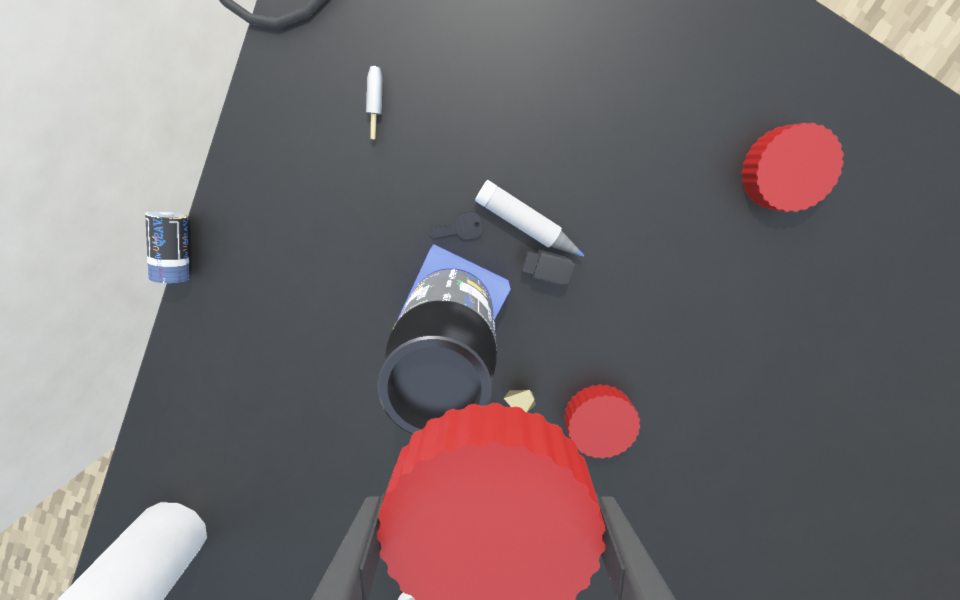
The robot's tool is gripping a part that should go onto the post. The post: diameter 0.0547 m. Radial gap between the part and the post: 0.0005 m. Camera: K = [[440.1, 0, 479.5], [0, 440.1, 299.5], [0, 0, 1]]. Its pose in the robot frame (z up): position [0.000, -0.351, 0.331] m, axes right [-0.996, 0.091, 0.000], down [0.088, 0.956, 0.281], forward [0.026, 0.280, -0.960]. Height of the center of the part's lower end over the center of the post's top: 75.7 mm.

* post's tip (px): [434, 390]
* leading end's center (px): [490, 491]
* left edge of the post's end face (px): [379, 385]
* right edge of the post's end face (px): [489, 394]
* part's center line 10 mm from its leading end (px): [490, 515]
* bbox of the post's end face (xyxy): [379, 339, 489, 438]
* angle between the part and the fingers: 2°
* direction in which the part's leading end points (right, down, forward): [0.03, -0.28, 0.96]
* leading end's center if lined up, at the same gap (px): [410, 506]
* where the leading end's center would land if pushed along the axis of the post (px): [487, 379]
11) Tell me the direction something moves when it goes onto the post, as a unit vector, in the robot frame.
[0.00, 0.00, -1.00]
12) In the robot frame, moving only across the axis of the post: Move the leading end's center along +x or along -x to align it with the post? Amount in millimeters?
25 mm +x
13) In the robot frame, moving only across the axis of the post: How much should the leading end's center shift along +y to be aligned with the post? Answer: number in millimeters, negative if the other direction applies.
+3
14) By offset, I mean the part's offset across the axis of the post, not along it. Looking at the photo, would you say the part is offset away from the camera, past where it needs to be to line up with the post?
No
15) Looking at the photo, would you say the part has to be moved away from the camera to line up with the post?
Yes
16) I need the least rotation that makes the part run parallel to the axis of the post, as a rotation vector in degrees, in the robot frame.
[0, -2, 0]
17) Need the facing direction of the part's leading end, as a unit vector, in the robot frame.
[-0.03, 0.00, -1.00]
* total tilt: 2°
